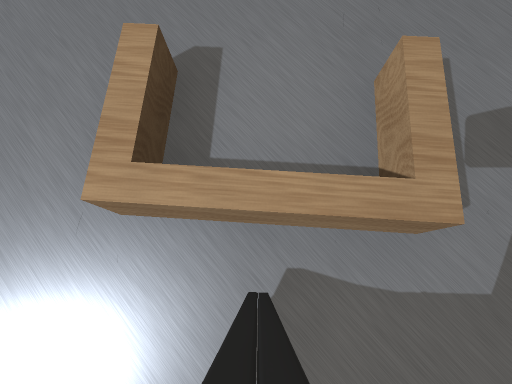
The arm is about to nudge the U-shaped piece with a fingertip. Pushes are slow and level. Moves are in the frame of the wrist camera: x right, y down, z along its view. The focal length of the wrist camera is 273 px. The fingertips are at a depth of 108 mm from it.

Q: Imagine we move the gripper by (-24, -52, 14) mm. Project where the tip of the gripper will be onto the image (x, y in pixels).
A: (203, 173)

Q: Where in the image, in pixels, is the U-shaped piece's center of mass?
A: (271, 156)

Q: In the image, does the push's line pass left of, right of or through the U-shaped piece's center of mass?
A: Left of it

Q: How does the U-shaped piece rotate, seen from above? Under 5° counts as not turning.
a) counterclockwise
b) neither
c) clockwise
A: c
